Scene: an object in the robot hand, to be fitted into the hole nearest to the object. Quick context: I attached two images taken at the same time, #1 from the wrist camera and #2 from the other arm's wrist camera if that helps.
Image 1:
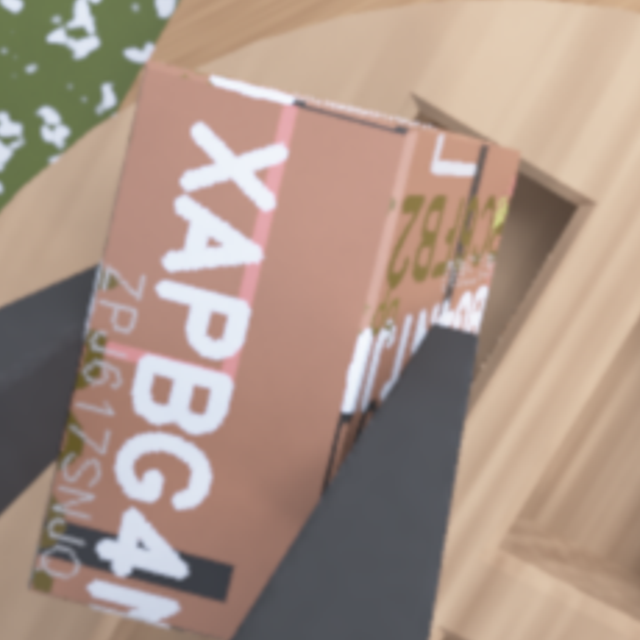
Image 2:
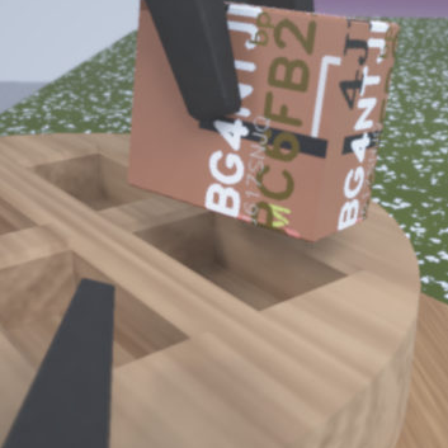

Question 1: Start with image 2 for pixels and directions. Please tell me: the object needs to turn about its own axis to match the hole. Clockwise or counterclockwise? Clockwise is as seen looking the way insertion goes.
Clockwise
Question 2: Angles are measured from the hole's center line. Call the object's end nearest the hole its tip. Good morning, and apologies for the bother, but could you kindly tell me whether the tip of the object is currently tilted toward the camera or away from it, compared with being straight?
Toward
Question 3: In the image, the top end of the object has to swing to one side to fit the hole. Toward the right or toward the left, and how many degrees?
Toward the left, 6°
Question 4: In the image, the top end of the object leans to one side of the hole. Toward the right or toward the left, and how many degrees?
Toward the right, 6°
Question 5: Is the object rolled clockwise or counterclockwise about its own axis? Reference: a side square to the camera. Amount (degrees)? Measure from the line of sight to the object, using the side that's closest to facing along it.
33° clockwise
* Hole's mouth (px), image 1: [408, 311]
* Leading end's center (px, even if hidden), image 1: [386, 309]
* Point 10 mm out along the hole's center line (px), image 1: [392, 325]
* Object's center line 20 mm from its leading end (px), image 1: [325, 329]
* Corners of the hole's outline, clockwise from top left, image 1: [415, 110], [578, 207], [400, 503], [235, 416]
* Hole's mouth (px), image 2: [233, 245]
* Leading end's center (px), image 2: [244, 203]
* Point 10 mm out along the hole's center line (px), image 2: [233, 207]
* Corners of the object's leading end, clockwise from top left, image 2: [131, 185], [193, 172], [362, 220], [311, 242]
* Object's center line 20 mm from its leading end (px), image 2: [254, 118]
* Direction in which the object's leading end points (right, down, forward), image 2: [-0.11, 0.95, 0.29]
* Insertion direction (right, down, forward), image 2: [0.00, 0.93, 0.37]
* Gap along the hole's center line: 11 mm
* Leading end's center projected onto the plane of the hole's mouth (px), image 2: [244, 246]
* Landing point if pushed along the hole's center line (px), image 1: [404, 294]
